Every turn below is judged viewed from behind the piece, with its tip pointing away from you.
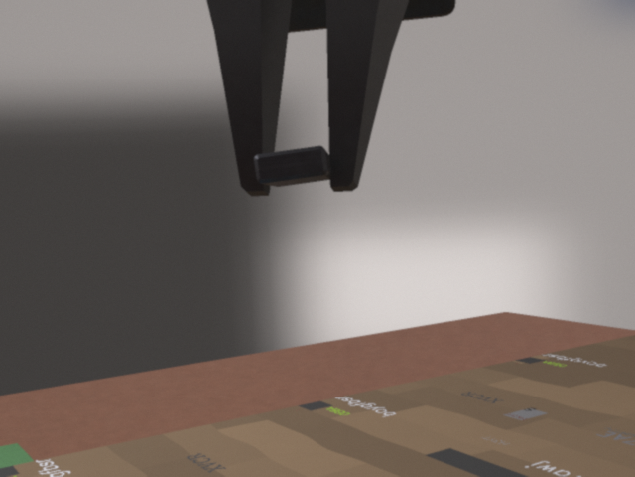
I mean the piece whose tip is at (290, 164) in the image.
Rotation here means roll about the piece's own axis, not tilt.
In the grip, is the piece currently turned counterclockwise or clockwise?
Clockwise

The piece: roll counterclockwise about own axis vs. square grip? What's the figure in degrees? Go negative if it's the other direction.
-5
